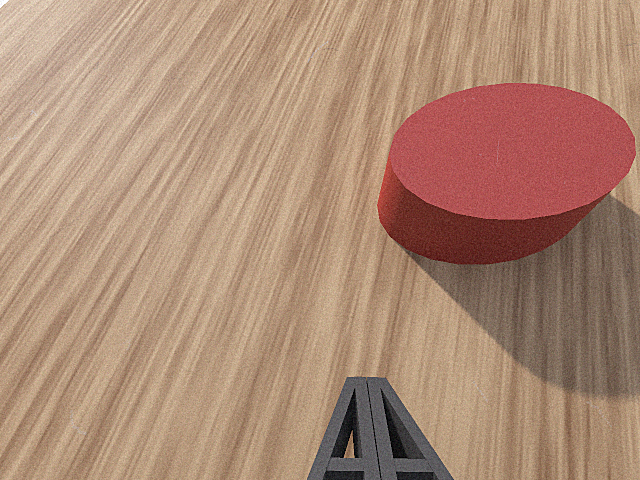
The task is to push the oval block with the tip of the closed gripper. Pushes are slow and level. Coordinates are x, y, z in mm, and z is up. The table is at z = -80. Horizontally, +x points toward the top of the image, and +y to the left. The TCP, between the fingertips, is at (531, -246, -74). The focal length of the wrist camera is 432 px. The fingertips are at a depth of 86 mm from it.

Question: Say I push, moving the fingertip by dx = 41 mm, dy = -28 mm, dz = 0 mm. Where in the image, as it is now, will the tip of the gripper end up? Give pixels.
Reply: (468, 222)

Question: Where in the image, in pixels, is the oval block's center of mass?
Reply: (496, 173)

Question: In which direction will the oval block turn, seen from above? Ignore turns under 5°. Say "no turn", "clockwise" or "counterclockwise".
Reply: no turn
